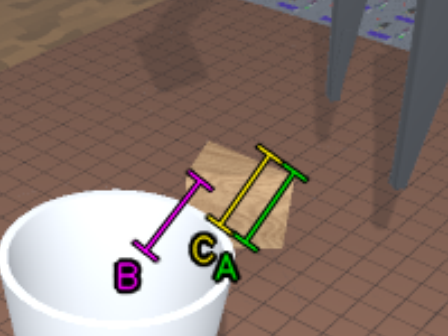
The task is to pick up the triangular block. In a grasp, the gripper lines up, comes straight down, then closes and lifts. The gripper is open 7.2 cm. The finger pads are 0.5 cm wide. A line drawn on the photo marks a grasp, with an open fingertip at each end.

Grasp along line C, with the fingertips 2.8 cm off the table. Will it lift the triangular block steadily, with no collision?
Yes.
